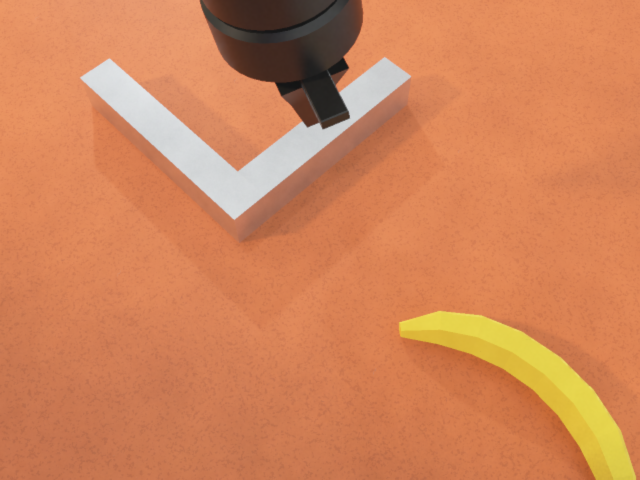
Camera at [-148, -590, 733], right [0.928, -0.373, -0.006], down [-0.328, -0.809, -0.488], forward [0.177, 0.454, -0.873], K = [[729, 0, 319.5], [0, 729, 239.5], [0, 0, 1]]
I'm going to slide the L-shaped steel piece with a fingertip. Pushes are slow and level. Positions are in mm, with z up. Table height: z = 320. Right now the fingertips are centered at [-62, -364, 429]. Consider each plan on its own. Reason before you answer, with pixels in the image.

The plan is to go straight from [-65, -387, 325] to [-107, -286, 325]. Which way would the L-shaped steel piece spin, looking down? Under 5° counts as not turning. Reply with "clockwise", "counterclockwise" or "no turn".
Center of mass: [244, 141]
Path: [325, 252] to [213, 152]
Looking along the push, its line passes 17 mm left of the center of mass.
Pushing on the left turns it clockwise.
Answer: clockwise

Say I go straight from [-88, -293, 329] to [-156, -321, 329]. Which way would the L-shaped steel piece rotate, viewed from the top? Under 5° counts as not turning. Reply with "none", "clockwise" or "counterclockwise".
Center of mass: [244, 141]
Path: [242, 147] to [158, 212]
Looking along the push, its line passes 1 mm right of the center of mass.
That leaves almost no lever to turn it.
Answer: none
